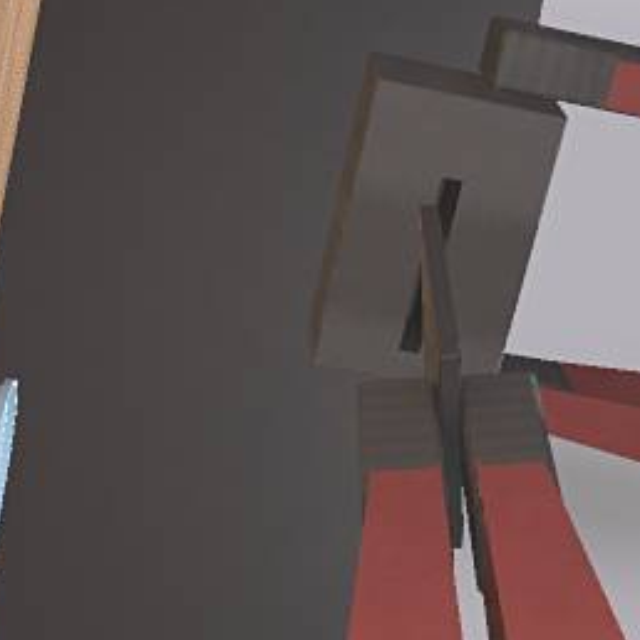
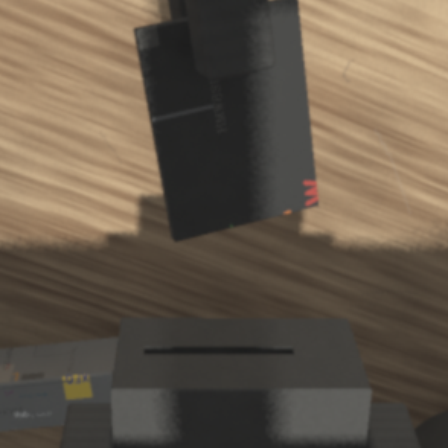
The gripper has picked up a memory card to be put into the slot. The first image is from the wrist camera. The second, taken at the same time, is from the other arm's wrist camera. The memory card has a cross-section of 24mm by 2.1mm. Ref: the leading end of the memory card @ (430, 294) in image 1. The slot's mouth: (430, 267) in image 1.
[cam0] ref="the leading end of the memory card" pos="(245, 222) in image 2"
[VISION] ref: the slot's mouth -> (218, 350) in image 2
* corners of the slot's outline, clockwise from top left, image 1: (441, 177), (463, 181), (418, 353), (398, 350)
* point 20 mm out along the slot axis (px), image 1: (445, 325)
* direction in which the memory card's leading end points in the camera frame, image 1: [-0.07, -0.50, 0.86]
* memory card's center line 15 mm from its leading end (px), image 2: (232, 129)
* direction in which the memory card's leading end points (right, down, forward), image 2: [0.15, 0.86, 0.48]
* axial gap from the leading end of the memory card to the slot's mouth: 21.3 mm
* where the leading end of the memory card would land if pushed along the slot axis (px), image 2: (242, 342)
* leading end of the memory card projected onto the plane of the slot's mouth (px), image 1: (416, 235)
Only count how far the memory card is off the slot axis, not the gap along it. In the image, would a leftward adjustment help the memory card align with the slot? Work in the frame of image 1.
No
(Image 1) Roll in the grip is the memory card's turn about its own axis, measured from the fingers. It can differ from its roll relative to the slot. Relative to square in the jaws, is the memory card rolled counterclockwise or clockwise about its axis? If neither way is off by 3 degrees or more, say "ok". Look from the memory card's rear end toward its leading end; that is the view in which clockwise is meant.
ok
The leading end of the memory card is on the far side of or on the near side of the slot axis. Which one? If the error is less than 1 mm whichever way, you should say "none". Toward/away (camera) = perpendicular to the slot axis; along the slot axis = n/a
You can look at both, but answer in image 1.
near side
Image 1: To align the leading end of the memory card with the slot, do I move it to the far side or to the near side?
far side
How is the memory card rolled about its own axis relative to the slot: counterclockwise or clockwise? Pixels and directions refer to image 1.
counterclockwise
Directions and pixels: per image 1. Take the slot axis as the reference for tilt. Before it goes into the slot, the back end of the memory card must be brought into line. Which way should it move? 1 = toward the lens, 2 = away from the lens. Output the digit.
1
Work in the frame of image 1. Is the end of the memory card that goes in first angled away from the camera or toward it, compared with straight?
toward
